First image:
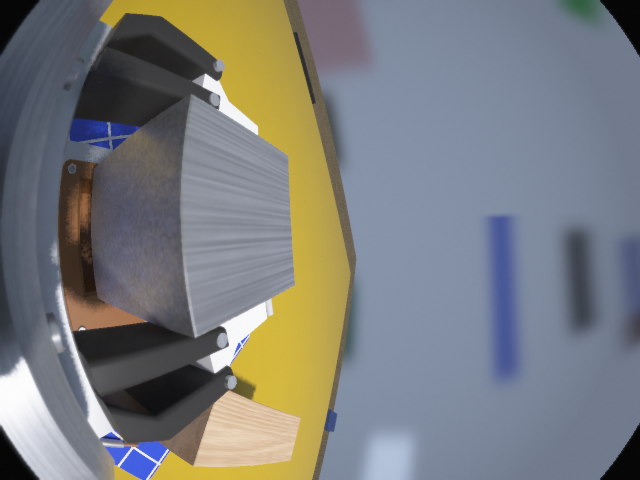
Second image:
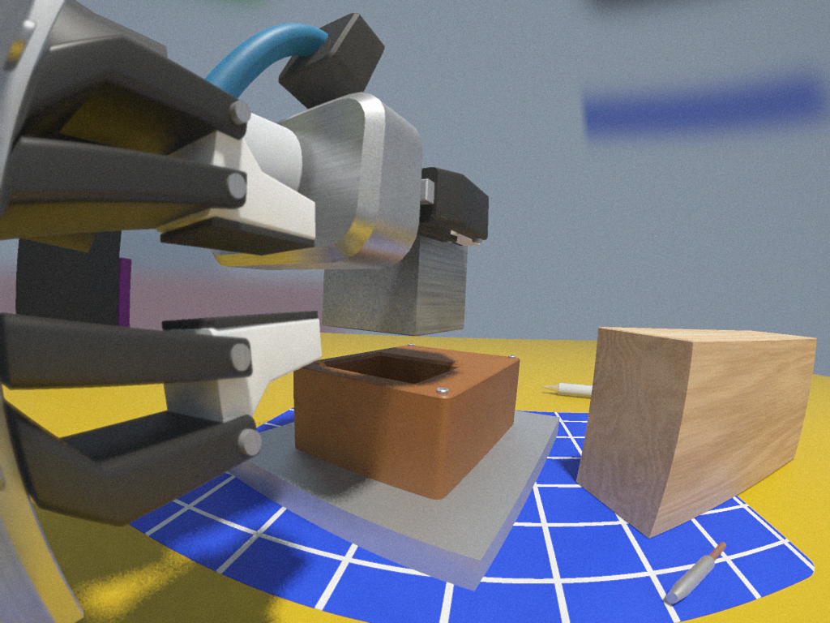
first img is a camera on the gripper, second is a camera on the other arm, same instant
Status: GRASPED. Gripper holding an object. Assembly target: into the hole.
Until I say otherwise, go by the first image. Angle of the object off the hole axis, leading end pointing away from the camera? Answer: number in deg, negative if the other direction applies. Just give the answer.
0
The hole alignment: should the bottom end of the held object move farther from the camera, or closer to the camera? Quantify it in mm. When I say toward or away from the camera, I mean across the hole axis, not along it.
0 mm
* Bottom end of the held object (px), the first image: (140, 231)
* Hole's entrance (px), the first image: (125, 233)
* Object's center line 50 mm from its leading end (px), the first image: (203, 221)
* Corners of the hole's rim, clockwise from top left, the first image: (83, 177), (163, 188), (167, 277), (86, 293)
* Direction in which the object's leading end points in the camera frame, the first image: [-0.95, 0.05, 0.29]
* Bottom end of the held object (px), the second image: (395, 327)
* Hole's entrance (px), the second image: (393, 364)
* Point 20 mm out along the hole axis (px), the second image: (395, 328)
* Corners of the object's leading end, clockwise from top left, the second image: (321, 325), (382, 321), (463, 329), (415, 336)
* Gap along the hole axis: 21 mm
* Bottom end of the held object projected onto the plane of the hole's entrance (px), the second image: (394, 364)
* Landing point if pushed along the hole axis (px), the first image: (125, 234)
